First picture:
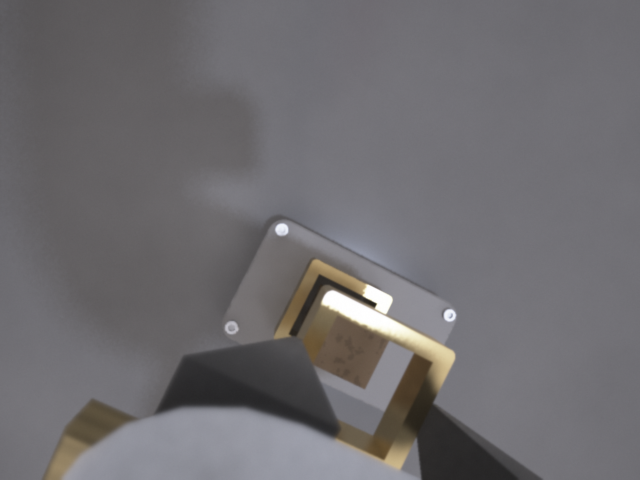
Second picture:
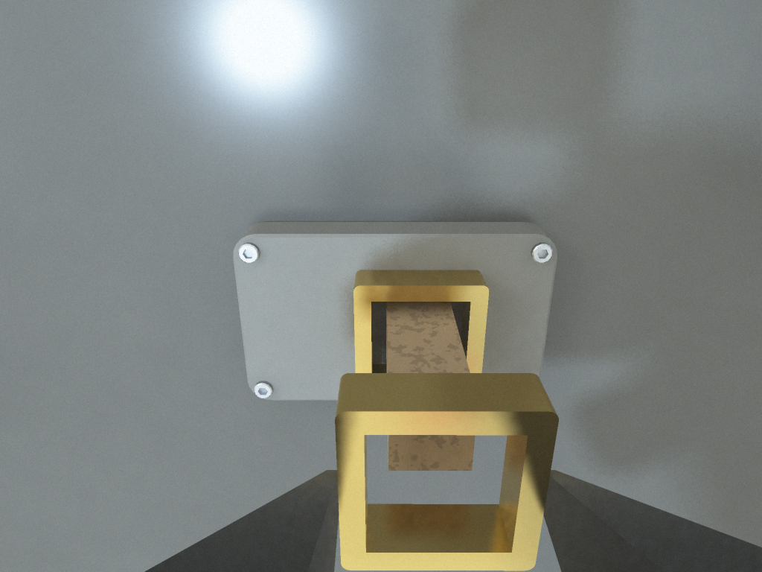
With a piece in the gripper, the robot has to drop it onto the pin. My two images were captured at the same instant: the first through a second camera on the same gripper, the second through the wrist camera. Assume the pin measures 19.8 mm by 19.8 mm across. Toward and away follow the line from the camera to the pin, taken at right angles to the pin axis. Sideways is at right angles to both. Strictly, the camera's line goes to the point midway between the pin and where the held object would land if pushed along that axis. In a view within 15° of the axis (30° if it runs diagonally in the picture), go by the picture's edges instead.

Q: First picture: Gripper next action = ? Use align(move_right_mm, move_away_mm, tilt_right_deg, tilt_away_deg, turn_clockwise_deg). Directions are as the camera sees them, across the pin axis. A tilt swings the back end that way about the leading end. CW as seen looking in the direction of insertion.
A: align(3.2, -2.3, 0, 0, 0)
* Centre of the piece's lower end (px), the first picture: (352,371)
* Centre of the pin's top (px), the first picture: (351,348)
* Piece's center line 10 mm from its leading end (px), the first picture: (359,384)
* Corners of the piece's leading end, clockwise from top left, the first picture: (323,282), (438,340), (380,457), (262,403)
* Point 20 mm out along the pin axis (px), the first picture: (365,372)
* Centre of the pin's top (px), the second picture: (431,436)
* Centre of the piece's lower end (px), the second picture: (436,451)
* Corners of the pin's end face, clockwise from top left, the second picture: (388,400), (478,400), (471,470), (388,470)
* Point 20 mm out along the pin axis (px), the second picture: (440,504)
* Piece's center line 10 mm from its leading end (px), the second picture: (440,487)
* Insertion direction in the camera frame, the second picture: [0.00, -0.40, 0.92]
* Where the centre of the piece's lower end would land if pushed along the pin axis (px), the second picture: (431,422)
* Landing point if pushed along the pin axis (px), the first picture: (346,360)
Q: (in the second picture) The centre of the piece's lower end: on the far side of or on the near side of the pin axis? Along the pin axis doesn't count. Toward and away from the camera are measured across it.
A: Near side
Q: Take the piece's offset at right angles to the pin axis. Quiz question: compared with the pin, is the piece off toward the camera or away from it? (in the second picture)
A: Toward it
